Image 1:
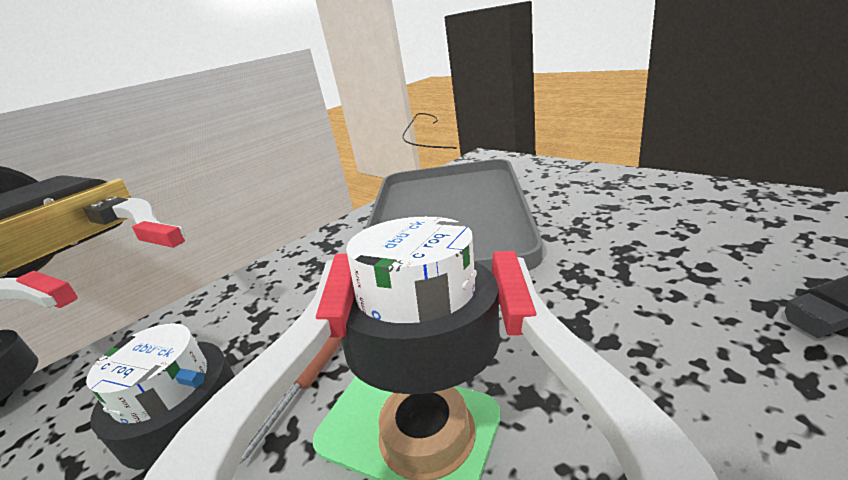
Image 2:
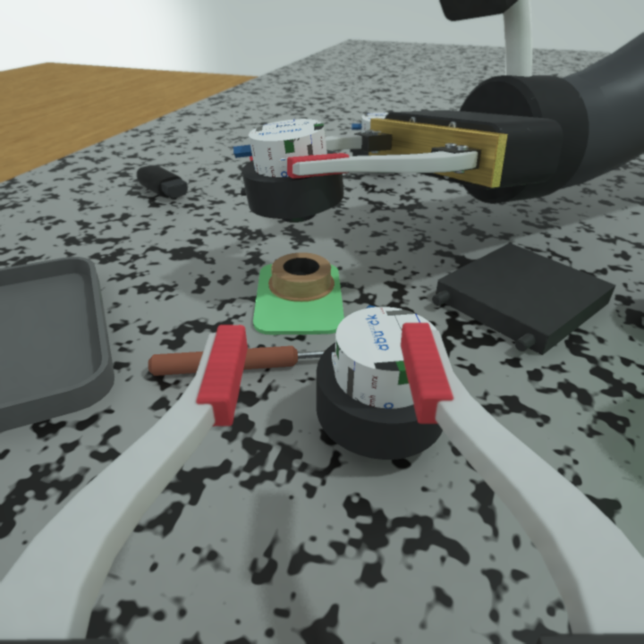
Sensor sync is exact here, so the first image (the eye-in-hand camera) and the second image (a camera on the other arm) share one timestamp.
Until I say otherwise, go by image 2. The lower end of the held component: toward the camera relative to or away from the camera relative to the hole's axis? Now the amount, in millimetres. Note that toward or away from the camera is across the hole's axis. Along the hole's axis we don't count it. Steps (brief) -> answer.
Image 2: tip at (298, 215), hole at (301, 266)
Image 1: tip at (424, 360), hole at (422, 413)
Let g be the gap along the axis, d the offset away from image 2's camera, and s the offset to the right in image 2
s ≈ -1.0 mm
In image 2 it looks 26.0 mm out along the axis: 0.87 g + 0.49 d = 26.0
In image 1 it looks 15.1 mm out along the axis: 0.63 g - 0.46 d - 0.63 s = 15.1
Solving: g = 26.9 mm, d = 5.3 mm
So: 5.3 mm away
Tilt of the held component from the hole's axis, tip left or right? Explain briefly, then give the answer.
Tip at (298, 215)
30 mm back along its center line: (290, 156)
If it were straight, that would be at (297, 156)
The difference has a component of 7.4 px left
At about 2.09 px/mm, that's 7.4 / 2.09 = 3.5 mm
Its top leans asin(3.5 / 30) = 7° that way, so its tip points right
So: right
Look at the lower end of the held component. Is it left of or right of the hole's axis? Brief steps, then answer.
Tip at (298, 215), hole at (301, 266)
Gap along the axis ≈ 27.0 mm
Pushed straight in, it lands at (299, 261)
Its miss has a component of 1.8 px left
Scale that way ≈ 1.85 px/mm
Offset = 1.8 / 1.85 = 1.0 mm
So: left
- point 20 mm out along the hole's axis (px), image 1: (412, 374)
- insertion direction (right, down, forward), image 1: [0.16, 0.86, 0.49]
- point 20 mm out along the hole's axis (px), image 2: (300, 232)
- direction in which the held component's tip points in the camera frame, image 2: [0.11, 0.82, 0.57]
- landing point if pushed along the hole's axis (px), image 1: (436, 415)
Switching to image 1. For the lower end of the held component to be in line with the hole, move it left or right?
left
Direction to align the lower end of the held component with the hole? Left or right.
left
